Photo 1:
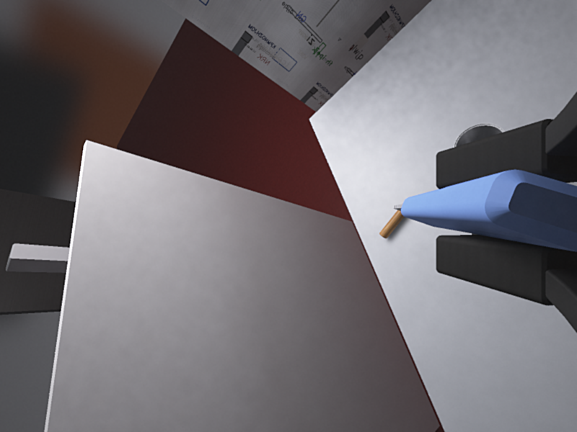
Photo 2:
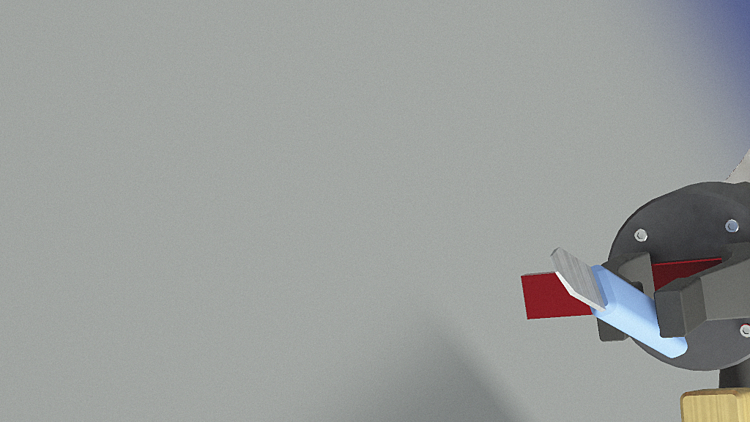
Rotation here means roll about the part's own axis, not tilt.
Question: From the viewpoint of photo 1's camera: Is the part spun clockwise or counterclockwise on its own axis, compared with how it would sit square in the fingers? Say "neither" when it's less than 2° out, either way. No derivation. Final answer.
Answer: clockwise
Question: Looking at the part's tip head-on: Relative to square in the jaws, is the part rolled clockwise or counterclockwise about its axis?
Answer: counterclockwise
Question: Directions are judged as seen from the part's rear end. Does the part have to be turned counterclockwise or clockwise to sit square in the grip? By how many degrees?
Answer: counterclockwise, 20°
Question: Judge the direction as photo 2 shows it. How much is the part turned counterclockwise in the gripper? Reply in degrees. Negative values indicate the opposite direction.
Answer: 20
